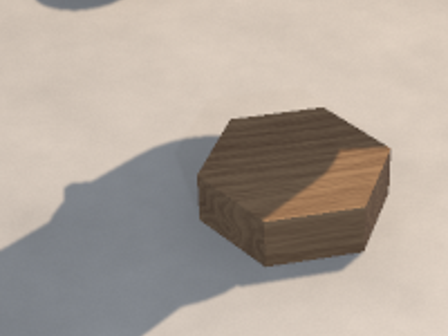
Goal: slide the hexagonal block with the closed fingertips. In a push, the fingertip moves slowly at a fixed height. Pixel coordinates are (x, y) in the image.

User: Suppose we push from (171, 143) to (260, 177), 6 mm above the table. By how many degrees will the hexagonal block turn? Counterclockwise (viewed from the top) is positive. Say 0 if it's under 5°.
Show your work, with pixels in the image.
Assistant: In the image, it goes mostly right.
The center of mass is at (295, 184). Projected to the push's height, it's at (295, 190).
The push's line passes through the center of mass.
Pushing right, through the center of mass, slides it with almost no turn.
Answer: 0
